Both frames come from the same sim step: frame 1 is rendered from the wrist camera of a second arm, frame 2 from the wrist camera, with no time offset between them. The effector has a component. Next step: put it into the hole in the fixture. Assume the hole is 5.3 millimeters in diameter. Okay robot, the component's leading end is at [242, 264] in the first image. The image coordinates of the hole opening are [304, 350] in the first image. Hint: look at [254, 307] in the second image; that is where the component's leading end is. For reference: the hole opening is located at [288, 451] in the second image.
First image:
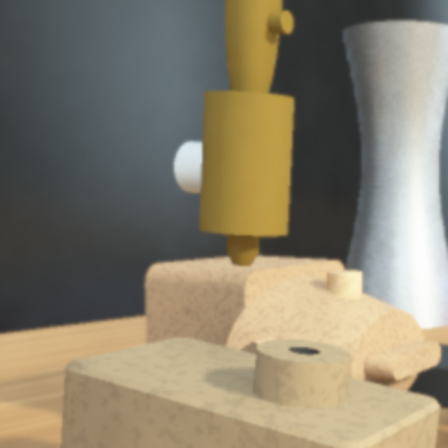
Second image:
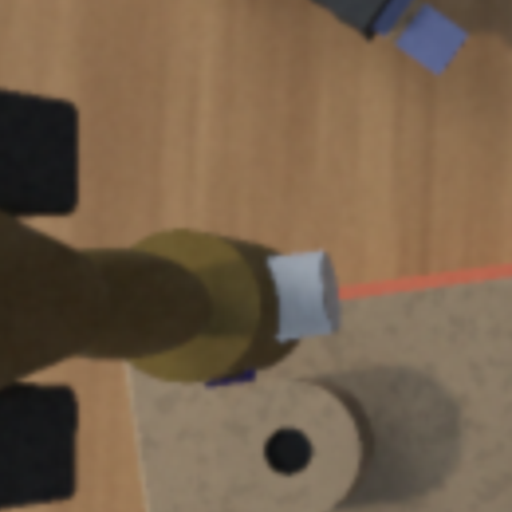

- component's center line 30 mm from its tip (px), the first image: [251, 53]
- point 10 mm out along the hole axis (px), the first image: [310, 290]
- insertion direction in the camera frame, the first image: [-0.11, 0.98, 0.15]
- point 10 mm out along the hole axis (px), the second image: [261, 461]
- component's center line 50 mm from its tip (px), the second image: [62, 302]
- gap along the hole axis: 14.7 mm
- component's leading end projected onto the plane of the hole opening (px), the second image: [294, 307]
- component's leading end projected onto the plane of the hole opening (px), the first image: [233, 362]
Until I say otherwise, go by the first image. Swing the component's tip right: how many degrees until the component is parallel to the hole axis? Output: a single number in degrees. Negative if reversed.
-2.4
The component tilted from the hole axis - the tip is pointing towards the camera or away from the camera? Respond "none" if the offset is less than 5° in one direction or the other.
none
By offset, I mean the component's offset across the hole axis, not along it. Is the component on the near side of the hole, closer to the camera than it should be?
Yes
